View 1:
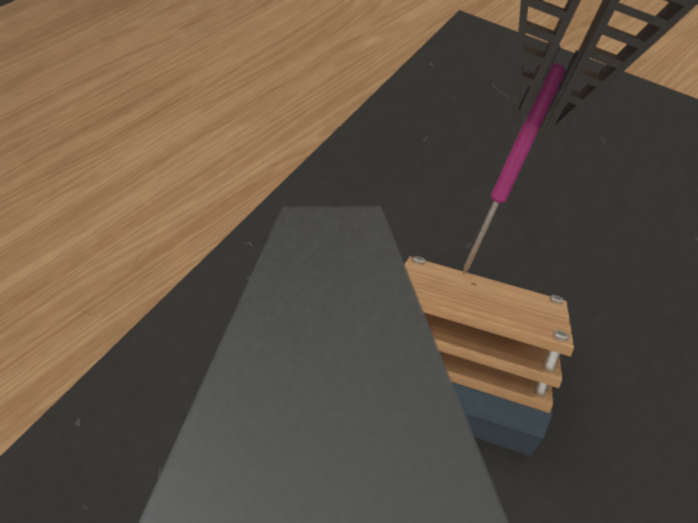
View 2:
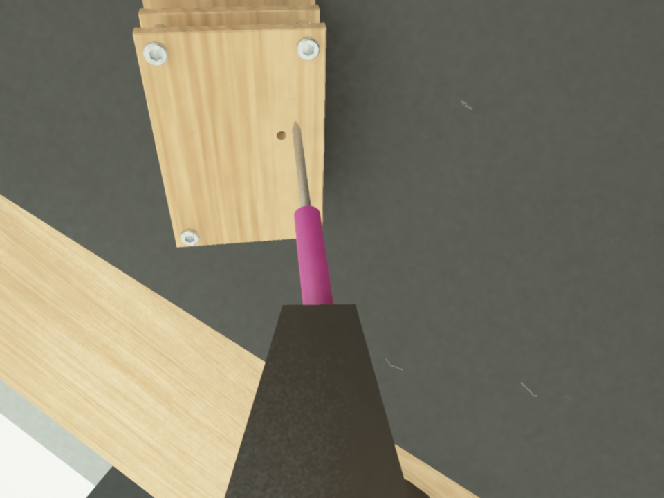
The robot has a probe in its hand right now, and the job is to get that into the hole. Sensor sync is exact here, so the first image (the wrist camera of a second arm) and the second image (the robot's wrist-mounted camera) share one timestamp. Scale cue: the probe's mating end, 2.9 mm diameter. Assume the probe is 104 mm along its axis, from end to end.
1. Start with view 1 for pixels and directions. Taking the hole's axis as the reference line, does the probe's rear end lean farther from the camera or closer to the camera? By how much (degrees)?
closer, 1 deg
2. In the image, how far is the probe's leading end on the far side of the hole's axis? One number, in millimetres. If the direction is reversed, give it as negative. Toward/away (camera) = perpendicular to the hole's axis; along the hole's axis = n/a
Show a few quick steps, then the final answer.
View 1: leading end at [463, 274], hole at [473, 284]
View 2: leading end at [295, 121], hole at [281, 135]
Let g be the gap along the axis, d the offset away from view 1's camera, and s the offset to the right in view 1
s ≈ -6.0 mm
In view 1 it looks 3.0 mm out along the axis: 0.94 g + 0.33 d = 3.0
In view 2 it looks 5.0 mm across the axis (right is positive): 1.0 d - 0.1 s = 5.0
Solving: g = 1.6 mm, d = 4.4 mm
=> 4.4
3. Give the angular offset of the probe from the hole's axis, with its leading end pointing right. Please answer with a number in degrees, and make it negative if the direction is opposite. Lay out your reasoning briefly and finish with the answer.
Leading end at [463, 274]
50 mm back along its center line: [506, 181]
If it were straight, that would be at [491, 176]
The difference has a component of 15.3 px right
At about 2.22 px/mm, that's 15.3 / 2.22 = 6.9 mm
Its rear end leans asin(6.9 / 50) = 8° that way, so its leading end points left
=> -8
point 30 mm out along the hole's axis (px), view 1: [490, 225]
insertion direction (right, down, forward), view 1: [-0.20, 0.92, 0.34]
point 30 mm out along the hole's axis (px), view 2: [289, 189]
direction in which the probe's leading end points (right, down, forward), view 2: [-0.12, -0.76, 0.64]
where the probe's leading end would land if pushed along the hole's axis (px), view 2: [294, 118]
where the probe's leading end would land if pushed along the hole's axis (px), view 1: [462, 277]
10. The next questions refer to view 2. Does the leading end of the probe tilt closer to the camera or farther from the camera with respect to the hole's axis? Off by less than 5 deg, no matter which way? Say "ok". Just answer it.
closer
